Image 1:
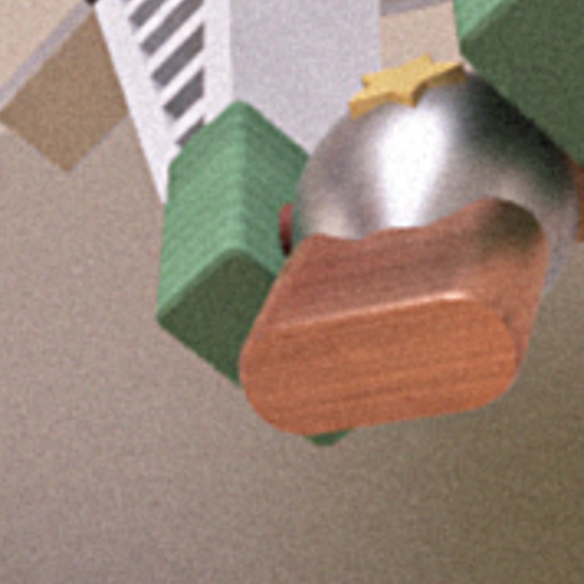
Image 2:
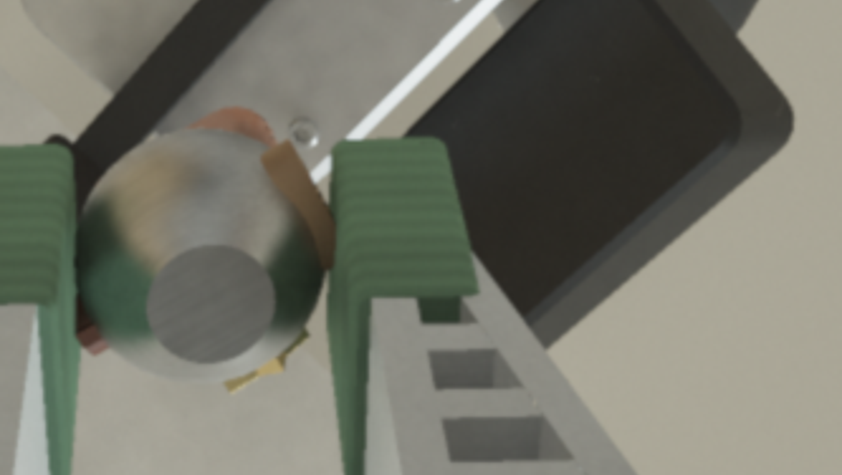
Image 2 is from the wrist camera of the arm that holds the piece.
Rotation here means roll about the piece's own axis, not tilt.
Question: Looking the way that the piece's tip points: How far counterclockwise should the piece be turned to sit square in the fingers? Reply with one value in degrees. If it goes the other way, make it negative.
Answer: -29
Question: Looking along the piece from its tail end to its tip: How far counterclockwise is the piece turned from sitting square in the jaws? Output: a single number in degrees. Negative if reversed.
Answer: 29
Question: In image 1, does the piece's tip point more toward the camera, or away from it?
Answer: Toward
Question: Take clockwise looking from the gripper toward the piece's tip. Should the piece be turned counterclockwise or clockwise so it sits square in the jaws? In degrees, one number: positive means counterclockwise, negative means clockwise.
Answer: -29
